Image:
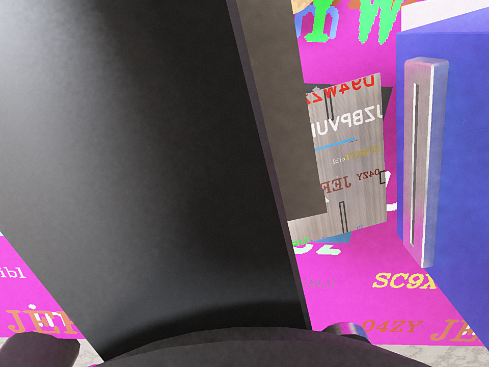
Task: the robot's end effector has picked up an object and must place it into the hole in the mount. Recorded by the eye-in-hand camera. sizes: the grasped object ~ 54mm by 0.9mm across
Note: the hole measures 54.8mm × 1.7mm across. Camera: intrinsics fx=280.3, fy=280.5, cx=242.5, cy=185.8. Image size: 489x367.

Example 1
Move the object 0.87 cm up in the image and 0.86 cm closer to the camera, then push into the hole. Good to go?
No. That move goes the wrong way. Tilt the object's tail end 3° up in the image and 4° farther from the camera, pivoting on its tip. Move the object 0.87 cm down in the image and 0.86 cm closer to the camera. Then slide it straight in.
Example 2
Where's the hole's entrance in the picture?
(413, 176)
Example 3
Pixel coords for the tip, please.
(384, 155)
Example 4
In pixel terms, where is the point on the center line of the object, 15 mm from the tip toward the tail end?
(340, 167)
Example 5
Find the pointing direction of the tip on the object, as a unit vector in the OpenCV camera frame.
[0.96, -0.27, -0.04]
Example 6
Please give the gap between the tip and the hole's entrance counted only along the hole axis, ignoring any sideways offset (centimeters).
0.35
